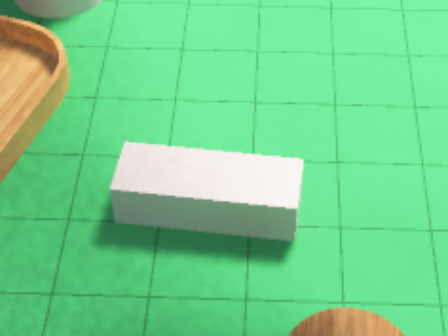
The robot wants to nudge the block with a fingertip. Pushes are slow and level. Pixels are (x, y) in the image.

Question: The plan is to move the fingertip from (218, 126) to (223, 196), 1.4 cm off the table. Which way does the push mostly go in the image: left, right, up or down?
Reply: down

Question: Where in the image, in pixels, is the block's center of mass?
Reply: (209, 190)

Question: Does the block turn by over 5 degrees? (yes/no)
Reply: yes
